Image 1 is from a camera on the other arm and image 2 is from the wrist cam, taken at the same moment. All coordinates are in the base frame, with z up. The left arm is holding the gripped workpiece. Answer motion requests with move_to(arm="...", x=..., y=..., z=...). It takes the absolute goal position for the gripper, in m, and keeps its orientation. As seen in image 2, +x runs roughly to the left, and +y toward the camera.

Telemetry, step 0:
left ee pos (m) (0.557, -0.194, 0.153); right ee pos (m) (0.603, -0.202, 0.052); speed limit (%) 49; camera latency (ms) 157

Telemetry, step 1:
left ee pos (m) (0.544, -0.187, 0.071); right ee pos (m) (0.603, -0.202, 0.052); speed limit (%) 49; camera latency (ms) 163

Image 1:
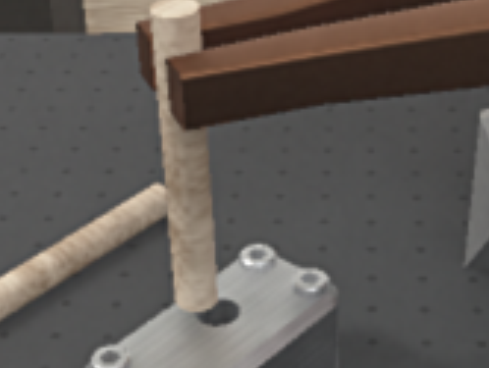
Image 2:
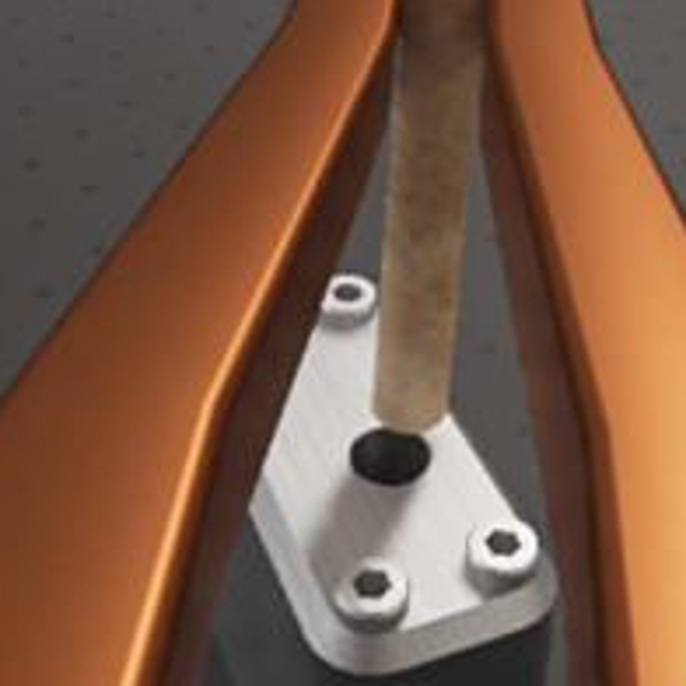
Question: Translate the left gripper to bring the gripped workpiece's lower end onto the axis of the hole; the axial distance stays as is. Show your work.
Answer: Now at (0.544, -0.187, 0.071)
Move by (0.001, 0.003, 0.000)
x: 0.544 + 0.001 = 0.545
y: -0.187 + 0.003 = -0.184
z: 0.071 + 0.000 = 0.071
So: move_to(arm="left", x=0.545, y=-0.184, z=0.071)

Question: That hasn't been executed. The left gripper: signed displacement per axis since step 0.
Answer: (-0.013, 0.007, -0.082)
